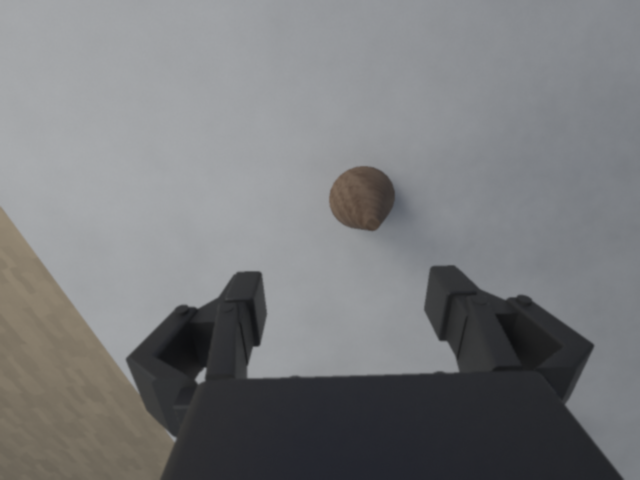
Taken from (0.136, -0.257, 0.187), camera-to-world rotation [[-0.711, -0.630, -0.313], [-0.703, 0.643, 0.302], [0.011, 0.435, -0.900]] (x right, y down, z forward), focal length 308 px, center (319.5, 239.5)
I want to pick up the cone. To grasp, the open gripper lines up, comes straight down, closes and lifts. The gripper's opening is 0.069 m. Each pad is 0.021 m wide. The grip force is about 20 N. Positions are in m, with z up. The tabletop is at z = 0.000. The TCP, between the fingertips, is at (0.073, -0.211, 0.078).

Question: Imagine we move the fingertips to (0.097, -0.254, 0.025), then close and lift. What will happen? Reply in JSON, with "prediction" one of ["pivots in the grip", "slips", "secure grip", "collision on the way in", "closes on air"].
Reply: {"prediction": "closes on air"}

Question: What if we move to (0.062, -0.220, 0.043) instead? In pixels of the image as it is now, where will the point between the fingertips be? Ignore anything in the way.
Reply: (365, 254)

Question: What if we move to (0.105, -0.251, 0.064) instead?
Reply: (360, 163)

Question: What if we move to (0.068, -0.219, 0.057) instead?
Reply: (360, 261)

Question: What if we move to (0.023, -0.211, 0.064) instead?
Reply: (409, 331)

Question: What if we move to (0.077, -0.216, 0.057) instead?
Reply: (342, 253)

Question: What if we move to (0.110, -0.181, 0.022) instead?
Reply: (255, 228)

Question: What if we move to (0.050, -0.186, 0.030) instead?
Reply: (334, 291)

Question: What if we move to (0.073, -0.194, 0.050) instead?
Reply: (317, 278)
